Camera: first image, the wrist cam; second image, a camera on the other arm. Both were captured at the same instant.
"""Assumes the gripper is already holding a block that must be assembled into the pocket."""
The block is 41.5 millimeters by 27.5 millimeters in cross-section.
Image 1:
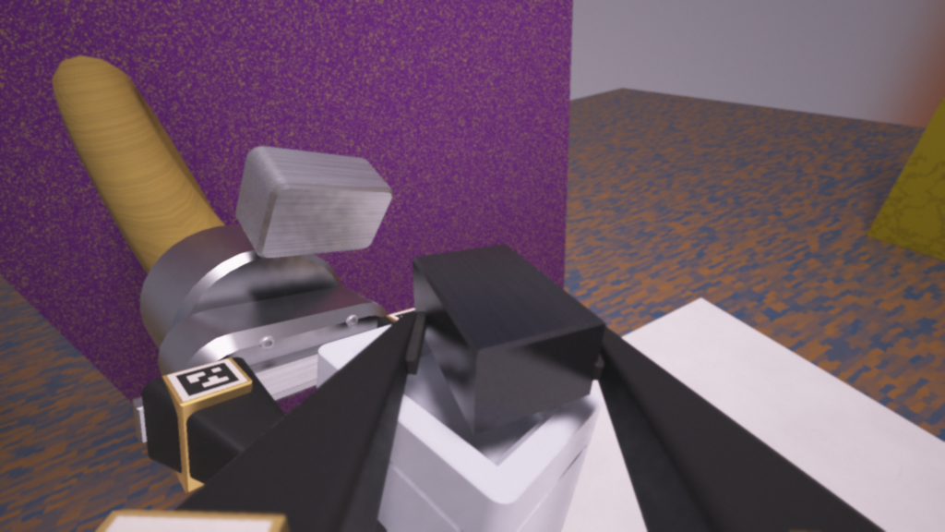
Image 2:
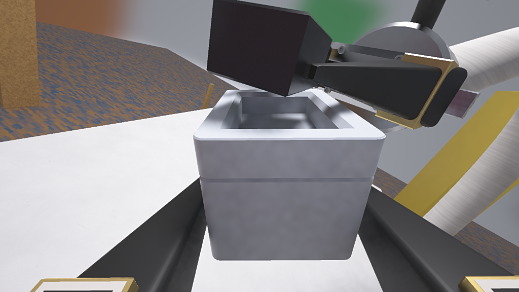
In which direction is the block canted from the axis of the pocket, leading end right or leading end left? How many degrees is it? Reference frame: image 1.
6.9° right

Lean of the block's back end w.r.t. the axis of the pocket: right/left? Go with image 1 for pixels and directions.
left

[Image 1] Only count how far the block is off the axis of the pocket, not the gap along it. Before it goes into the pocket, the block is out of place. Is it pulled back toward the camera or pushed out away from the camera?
Pulled back

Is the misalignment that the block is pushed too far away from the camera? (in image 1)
No

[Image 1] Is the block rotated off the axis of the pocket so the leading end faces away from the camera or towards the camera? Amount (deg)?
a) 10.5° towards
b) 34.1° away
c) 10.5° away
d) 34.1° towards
c

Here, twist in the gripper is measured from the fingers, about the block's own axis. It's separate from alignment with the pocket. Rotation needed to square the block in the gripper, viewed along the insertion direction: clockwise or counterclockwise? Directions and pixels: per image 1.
Clockwise

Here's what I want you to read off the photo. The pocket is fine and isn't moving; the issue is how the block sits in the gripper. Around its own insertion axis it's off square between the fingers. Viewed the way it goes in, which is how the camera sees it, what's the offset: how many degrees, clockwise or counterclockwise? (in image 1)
24.0 degrees counterclockwise

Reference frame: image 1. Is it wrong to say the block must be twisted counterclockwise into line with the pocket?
No

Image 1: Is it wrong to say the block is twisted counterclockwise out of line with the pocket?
Yes
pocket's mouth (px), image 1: (461, 372)
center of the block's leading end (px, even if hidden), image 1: (491, 354)
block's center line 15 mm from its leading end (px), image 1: (494, 303)
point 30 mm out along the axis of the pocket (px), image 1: (481, 262)
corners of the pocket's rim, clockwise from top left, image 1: (358, 351), (441, 323), (566, 393), (495, 454)
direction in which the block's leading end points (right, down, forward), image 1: [-0.03, 0.90, 0.44]
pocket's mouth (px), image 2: (278, 104)
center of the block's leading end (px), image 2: (270, 81)
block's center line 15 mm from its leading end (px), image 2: (281, 37)
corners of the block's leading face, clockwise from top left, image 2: (209, 73), (262, 72), (314, 87), (285, 97)
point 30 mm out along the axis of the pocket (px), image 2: (282, 6)
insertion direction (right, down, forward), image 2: [0.01, 0.90, 0.44]
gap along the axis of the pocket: 7 mm
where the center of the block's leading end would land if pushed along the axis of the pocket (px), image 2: (270, 100)
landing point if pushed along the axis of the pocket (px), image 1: (485, 379)
